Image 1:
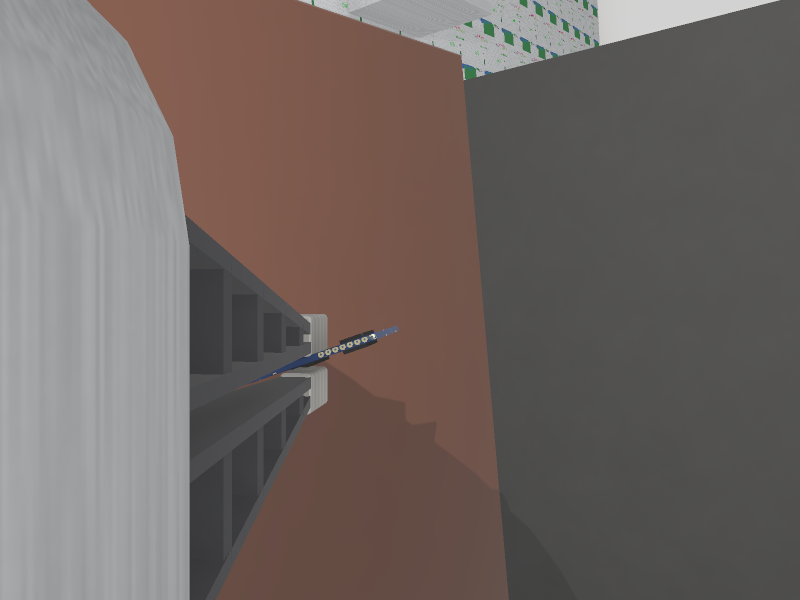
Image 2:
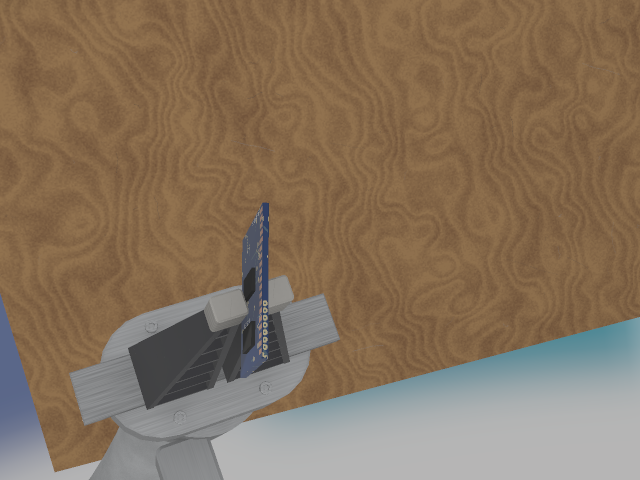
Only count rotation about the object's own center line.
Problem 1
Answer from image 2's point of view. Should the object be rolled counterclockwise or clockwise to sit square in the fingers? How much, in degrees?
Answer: 19.4 degrees counterclockwise
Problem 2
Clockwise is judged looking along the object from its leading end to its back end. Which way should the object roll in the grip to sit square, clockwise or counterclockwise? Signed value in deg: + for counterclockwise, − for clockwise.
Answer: 19.4
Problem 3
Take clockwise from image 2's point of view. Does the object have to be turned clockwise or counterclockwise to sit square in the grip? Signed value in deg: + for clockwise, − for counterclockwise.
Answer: -19.4
